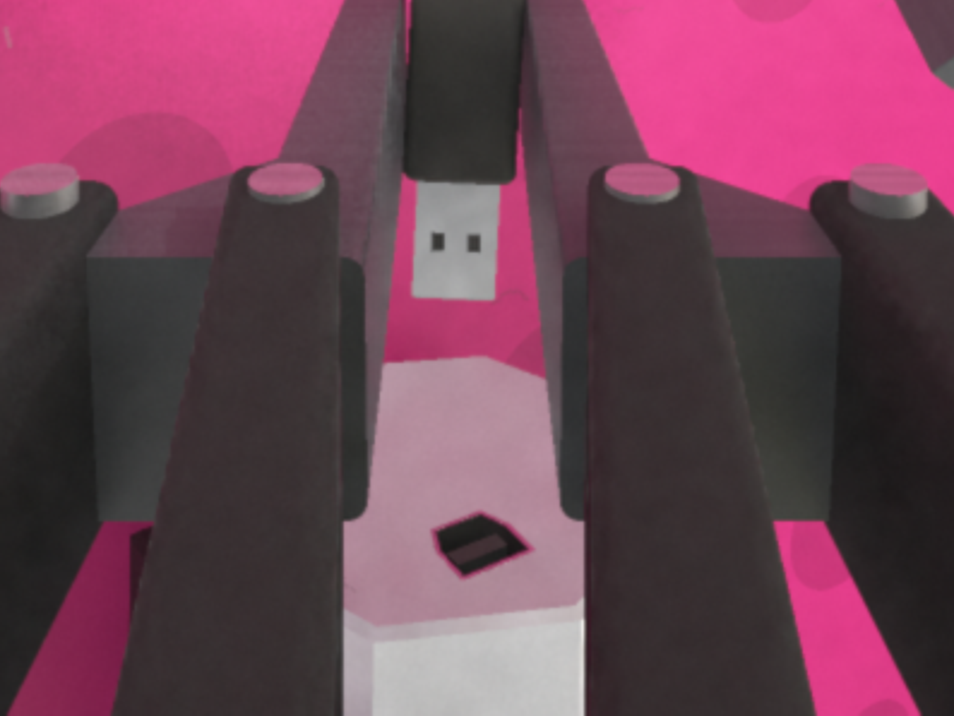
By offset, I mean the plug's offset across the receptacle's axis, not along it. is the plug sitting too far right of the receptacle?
no
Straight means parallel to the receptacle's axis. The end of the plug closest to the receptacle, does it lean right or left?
It leans left.
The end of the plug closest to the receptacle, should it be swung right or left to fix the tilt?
It should be swung right.
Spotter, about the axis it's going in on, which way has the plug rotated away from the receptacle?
Clockwise
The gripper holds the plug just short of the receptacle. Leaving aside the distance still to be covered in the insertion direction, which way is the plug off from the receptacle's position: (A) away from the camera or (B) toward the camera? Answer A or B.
B
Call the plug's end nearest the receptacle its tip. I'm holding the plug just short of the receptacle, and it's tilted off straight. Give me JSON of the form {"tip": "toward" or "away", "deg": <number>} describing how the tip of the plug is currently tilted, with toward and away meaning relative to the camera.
{"tip": "toward", "deg": 4}
